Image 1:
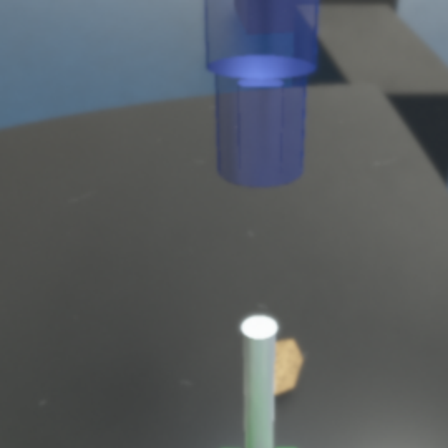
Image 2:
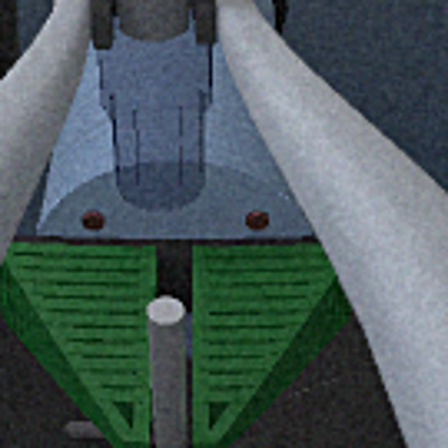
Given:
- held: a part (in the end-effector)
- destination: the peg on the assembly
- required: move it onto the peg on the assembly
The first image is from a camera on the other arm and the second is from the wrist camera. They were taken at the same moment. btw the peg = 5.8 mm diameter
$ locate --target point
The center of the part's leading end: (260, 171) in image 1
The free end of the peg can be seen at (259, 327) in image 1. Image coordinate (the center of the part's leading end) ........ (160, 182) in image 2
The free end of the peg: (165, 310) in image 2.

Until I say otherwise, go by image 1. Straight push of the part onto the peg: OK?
Yes. It's lined up and straight, so guide it straight on.
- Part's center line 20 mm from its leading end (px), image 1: (261, 37)
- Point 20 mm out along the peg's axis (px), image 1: (259, 226)
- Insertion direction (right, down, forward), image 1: [-0.01, 0.76, 0.65]
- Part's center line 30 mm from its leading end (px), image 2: (153, 12)
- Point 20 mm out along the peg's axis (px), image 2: (162, 226)
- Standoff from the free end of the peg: 29 mm
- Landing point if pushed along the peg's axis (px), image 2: (165, 310)
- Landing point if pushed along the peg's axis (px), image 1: (259, 327)
